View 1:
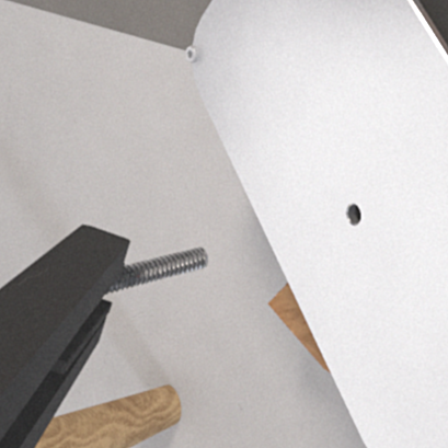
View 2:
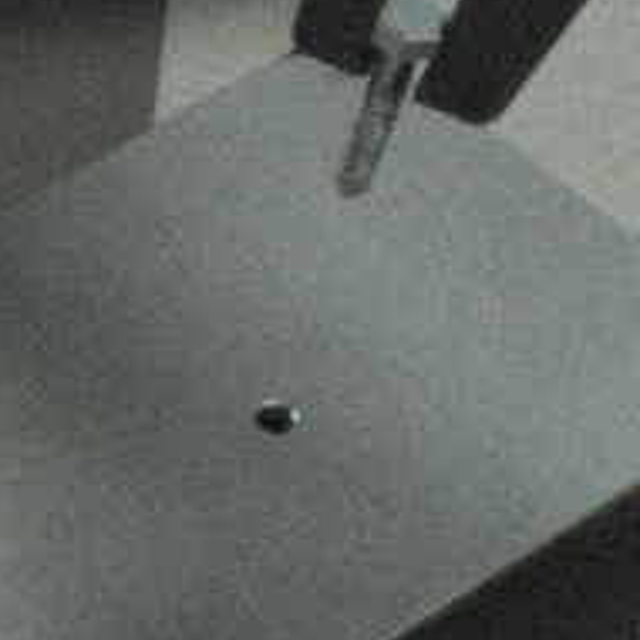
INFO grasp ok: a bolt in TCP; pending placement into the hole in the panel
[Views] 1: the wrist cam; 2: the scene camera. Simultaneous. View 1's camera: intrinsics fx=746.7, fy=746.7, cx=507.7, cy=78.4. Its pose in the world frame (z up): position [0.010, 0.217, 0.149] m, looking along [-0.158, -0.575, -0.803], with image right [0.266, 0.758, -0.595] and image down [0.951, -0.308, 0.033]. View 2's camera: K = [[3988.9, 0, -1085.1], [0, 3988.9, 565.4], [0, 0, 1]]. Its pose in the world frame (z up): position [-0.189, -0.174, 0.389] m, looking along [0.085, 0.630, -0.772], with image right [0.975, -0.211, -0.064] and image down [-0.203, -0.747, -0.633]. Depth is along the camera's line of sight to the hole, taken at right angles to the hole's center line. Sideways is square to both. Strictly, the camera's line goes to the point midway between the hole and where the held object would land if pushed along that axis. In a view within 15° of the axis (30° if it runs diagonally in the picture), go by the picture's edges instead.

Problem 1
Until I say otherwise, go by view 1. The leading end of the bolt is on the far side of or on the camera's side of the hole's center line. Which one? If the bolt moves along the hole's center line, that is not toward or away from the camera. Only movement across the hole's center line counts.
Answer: Camera's side

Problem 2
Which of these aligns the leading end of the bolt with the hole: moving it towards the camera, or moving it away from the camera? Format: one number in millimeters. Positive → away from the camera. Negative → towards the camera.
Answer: 1

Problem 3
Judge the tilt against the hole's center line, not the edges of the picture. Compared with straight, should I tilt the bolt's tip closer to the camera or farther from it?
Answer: Farther from the camera.

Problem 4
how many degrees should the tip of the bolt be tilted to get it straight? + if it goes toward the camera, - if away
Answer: -4°

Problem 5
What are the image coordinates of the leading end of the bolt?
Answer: (203, 257)

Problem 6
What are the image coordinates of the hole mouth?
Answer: (353, 214)

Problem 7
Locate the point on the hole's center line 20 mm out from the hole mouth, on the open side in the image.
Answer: (274, 232)

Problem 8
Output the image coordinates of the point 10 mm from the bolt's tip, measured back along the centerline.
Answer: (145, 272)

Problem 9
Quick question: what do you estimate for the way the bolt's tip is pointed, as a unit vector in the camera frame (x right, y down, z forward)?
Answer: [0.65, -0.06, 0.76]

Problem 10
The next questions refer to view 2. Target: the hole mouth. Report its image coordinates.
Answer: (275, 417)

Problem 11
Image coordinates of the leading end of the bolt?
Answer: (350, 185)

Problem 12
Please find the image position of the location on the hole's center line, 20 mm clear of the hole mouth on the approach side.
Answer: (311, 296)

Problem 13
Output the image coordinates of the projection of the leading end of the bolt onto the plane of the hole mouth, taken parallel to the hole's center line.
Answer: (282, 409)

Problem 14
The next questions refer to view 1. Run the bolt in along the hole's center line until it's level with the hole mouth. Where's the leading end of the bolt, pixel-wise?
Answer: (357, 219)
